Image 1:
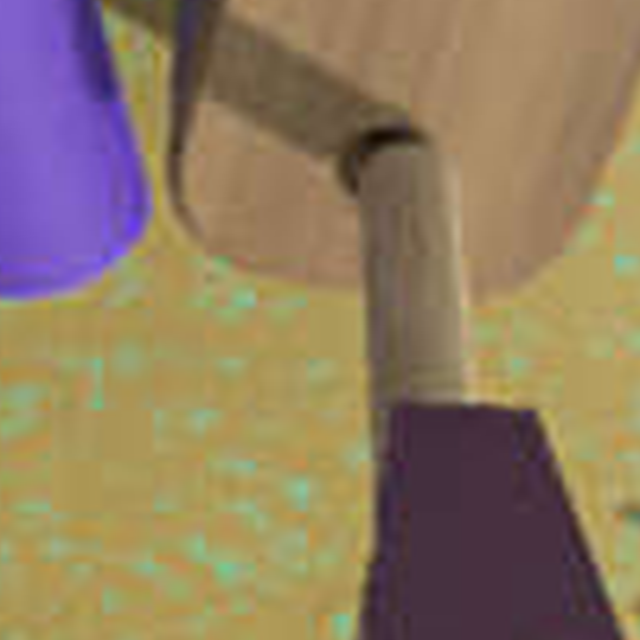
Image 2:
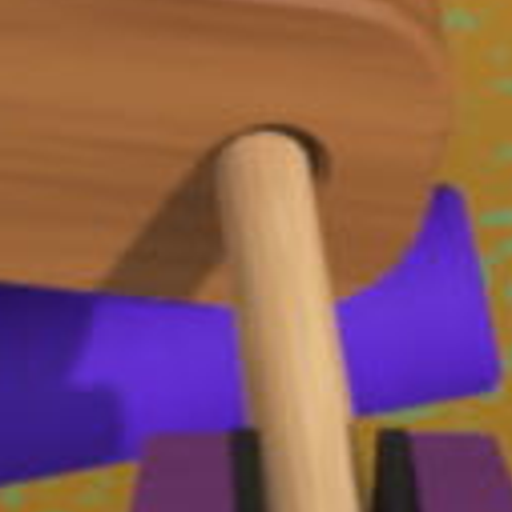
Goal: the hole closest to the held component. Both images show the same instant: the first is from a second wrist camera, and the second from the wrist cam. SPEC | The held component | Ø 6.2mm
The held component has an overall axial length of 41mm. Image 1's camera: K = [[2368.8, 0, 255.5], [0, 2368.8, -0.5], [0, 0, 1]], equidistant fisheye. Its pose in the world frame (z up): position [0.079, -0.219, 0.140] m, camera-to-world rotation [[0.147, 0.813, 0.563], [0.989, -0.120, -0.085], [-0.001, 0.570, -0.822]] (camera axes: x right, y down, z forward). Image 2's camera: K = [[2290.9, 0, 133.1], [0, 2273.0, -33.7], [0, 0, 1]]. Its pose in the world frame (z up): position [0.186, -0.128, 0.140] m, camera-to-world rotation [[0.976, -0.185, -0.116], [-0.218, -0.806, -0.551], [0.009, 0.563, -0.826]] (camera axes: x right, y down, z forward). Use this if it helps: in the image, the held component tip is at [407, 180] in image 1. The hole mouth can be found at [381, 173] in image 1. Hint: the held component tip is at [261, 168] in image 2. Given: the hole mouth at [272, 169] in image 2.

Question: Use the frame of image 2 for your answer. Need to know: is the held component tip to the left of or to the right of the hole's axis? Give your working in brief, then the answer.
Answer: Tip at [261, 168], hole at [272, 169]
Gap along the axis ≈ 1.7 mm
Pushed straight in, it lands at [259, 152]
Its miss has a component of 10.9 px left
Scale that way ≈ 14.97 px/mm
Offset = 10.9 / 14.97 = 0.7 mm
=> Left
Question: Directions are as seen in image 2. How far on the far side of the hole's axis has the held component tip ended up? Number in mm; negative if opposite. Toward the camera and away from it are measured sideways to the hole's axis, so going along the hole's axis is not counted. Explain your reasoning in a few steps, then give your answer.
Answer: Image 2: tip at [261, 168], hole at [272, 169]
Image 1: tip at [407, 180], hole at [381, 173]
Let g be the gap along the axis, d the offset away from image 2's camera, and s the offset to the right in image 2
s ≈ -0.7 mm
In image 2 it looks -0.1 mm out along the axis: 0.64 g + 0.77 d = -0.1
In image 1 it looks 1.6 mm across the axis (right is positive): -1.0 d - 0.05 s = 1.6
Solving: g = 1.7 mm, d = -1.6 mm
=> -1.6
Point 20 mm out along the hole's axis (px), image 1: [395, 389]
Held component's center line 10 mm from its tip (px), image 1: [414, 289]
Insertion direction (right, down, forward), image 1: [0.00, -0.57, 0.82]
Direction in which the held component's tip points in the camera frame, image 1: [0.01, -0.60, 0.80]
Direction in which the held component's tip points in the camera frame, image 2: [-0.05, -0.56, 0.82]
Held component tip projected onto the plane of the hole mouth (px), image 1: [406, 163]
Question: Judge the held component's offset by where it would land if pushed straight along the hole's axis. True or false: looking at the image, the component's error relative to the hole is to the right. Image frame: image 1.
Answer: True
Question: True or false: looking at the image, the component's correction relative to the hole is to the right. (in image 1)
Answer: False
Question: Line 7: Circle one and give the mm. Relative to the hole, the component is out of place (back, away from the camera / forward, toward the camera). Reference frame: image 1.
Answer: Forward, toward the camera, 0.6 mm
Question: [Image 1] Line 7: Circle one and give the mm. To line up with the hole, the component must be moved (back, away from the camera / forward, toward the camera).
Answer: Back, away from the camera, 0.6 mm
